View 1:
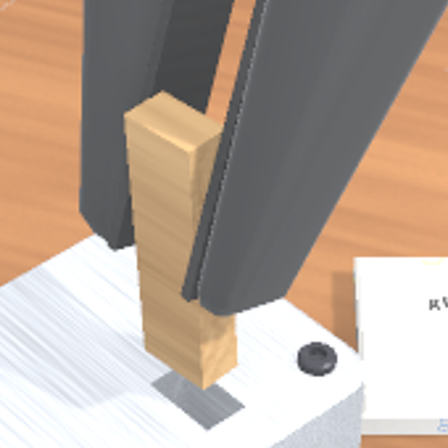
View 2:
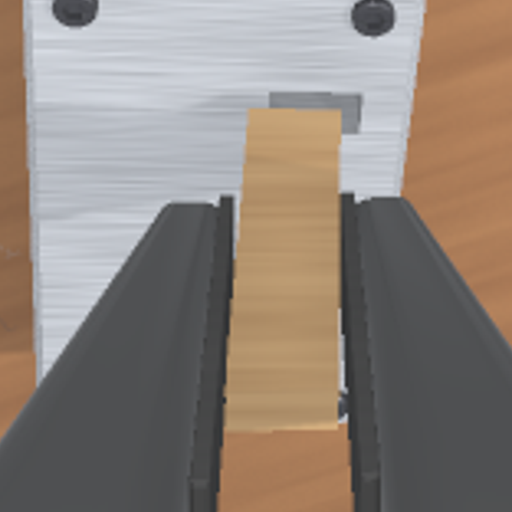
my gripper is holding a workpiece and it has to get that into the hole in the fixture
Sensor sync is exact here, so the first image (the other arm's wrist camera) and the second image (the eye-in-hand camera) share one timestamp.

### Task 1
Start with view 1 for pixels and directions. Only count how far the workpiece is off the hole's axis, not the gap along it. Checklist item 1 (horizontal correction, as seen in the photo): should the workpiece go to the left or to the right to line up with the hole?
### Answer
Right

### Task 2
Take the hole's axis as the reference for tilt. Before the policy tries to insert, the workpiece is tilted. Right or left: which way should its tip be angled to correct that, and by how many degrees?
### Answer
Left, 2 degrees

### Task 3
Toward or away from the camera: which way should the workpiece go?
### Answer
Toward the camera

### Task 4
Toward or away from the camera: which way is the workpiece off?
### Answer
Away from the camera
